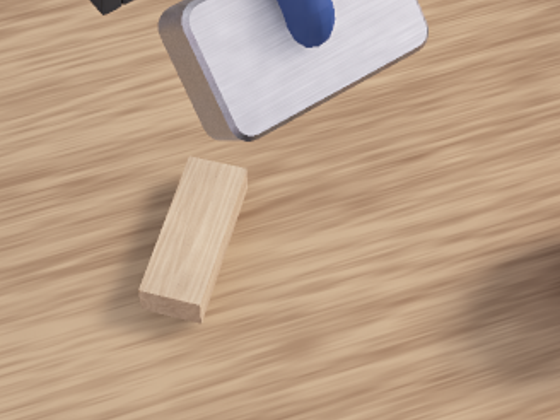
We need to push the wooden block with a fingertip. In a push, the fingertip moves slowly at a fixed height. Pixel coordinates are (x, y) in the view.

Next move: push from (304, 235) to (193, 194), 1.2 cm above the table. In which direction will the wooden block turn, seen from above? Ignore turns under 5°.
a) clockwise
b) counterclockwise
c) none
b
